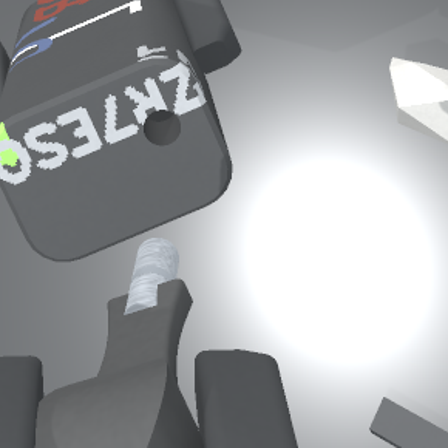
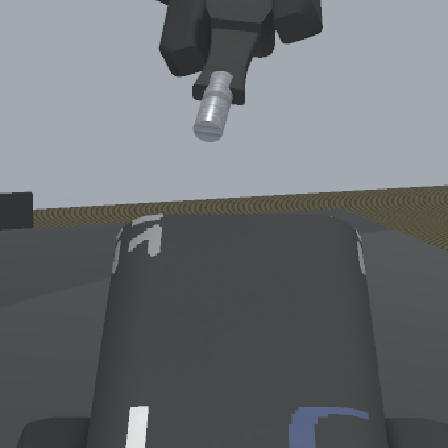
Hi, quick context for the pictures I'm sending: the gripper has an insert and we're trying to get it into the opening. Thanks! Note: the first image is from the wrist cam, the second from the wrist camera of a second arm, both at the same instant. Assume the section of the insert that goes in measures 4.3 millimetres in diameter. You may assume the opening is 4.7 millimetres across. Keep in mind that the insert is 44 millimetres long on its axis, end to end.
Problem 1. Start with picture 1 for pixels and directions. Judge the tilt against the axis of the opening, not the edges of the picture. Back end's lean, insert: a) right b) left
b
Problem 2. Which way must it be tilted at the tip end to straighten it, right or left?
left
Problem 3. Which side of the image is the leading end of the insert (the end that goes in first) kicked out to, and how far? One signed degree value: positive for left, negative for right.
-9°
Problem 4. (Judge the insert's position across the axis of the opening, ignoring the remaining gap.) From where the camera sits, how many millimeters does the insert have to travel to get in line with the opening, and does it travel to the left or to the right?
2.3 mm, to the right
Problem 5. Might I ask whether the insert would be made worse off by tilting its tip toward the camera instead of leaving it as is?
Yes
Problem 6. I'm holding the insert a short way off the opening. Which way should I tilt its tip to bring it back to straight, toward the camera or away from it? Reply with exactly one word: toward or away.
away
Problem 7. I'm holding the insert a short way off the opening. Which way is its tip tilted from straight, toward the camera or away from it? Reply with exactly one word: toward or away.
toward
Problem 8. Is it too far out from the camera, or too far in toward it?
Too far out from the camera, 3.5 mm.
